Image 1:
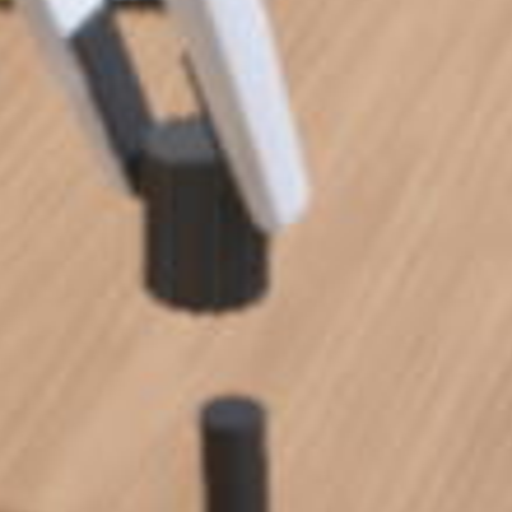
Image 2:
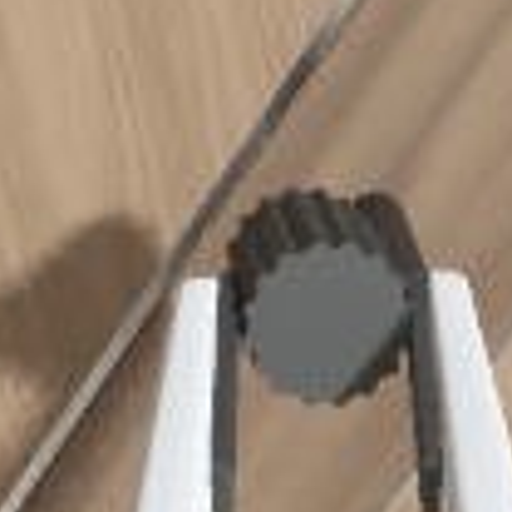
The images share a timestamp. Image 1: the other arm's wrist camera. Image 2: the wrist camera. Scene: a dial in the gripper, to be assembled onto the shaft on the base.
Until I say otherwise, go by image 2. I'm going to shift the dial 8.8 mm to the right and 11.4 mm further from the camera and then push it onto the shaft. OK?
Not yet. Swing the dial's tail end 4° to the left, pivoting on its leading end. Then make that move, and guide it straight on.
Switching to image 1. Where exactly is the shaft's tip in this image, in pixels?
(232, 411)
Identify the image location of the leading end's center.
(205, 285)
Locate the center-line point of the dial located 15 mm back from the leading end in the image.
(206, 175)
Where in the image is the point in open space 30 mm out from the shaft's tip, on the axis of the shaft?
(222, 179)
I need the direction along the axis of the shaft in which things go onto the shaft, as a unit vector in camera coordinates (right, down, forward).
[0.11, 0.93, 0.36]
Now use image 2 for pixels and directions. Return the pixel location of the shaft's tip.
(404, 315)
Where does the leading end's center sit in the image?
(302, 261)
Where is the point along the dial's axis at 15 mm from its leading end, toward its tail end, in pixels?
(322, 309)
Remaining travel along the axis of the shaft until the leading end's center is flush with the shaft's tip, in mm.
9.5 mm
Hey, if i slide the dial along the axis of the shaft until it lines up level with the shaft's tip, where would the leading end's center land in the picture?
(298, 235)
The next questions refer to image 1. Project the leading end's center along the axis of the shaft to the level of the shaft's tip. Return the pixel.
(208, 353)
